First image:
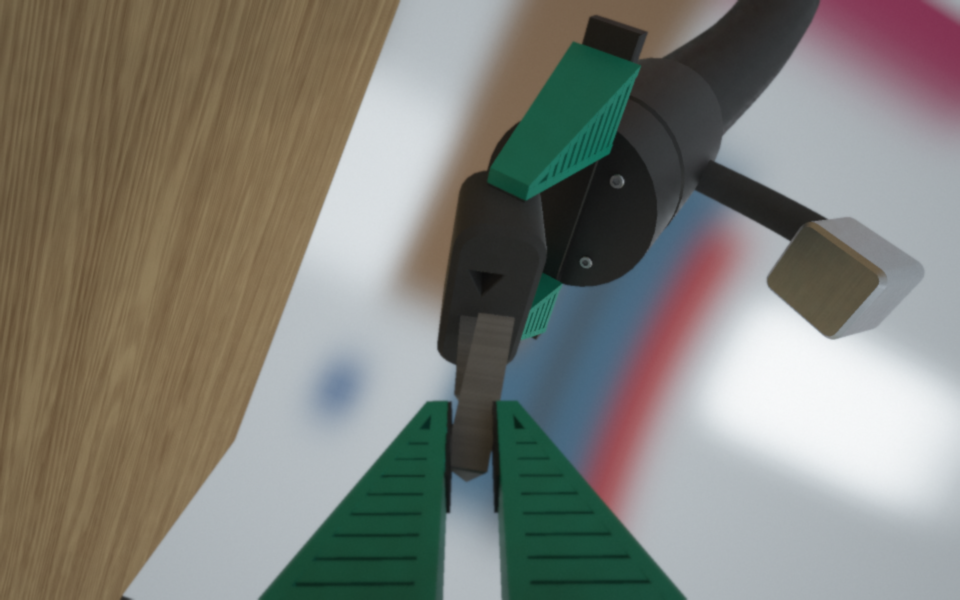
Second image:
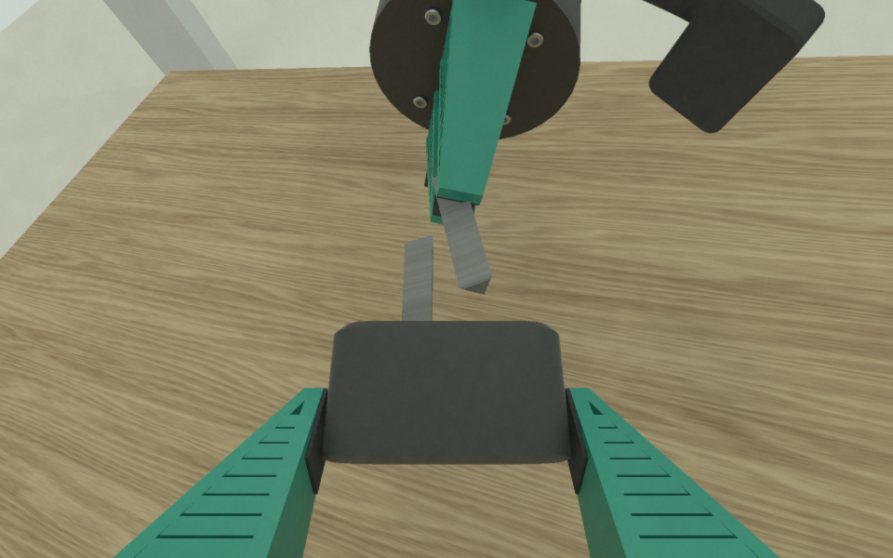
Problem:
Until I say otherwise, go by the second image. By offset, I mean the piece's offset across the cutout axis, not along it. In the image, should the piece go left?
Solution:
No

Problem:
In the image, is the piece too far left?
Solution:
Yes

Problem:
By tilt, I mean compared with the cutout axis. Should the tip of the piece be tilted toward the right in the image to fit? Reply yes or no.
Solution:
no

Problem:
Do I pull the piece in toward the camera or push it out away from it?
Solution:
Push it out away from the camera, 4 mm.

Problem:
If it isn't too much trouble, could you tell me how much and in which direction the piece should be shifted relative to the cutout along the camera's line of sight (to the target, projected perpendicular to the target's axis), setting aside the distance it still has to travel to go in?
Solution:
4 mm away from the camera

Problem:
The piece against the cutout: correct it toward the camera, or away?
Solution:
away

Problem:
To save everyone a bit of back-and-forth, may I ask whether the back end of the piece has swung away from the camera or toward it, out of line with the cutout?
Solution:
Away
